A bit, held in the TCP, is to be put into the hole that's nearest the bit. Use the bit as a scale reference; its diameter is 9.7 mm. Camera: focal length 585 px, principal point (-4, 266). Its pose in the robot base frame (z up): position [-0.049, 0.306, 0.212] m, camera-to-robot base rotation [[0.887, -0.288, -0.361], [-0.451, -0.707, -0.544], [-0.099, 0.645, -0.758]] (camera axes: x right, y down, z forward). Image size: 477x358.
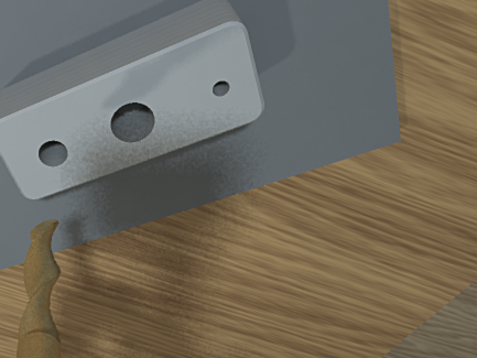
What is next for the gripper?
Tilt the bit's rear end 2° away from the camera, pivoting on its leading end. Move the bit 1.4 mm right and 1.1 mm away from the camera. Then guide it straight in.

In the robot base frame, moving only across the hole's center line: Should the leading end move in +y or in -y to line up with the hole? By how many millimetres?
1.6 mm -y

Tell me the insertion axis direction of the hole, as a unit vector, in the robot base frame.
[0.00, 0.00, -1.00]

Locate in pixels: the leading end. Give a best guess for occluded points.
(44, 228)

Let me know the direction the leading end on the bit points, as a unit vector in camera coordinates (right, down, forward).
[0.09, -0.61, 0.78]

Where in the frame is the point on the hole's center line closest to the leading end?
(48, 232)

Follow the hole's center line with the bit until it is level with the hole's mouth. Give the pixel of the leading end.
(48, 150)

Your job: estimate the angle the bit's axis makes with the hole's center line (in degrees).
2
